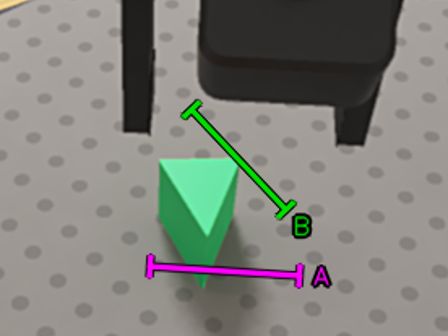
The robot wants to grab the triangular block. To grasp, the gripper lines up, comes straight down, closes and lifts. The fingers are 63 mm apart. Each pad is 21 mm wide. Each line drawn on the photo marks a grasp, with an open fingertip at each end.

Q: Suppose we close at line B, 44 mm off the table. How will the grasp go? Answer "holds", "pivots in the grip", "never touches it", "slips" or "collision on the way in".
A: never touches it
